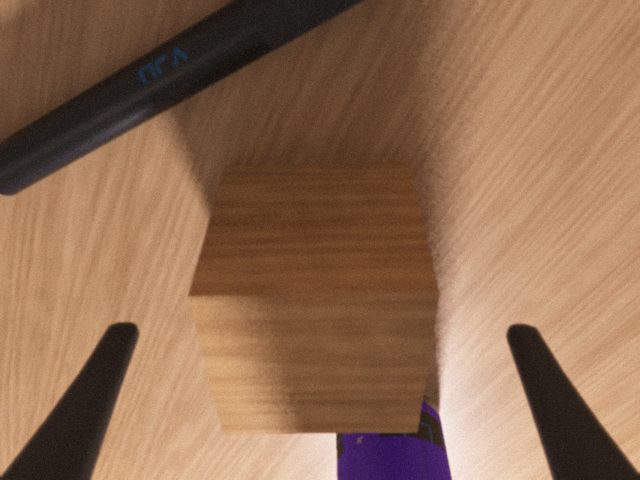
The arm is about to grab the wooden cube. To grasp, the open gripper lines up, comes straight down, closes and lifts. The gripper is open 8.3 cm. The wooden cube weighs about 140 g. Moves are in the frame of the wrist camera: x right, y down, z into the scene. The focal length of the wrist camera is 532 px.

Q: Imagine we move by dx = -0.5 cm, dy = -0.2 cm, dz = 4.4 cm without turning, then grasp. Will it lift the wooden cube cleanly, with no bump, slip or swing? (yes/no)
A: yes
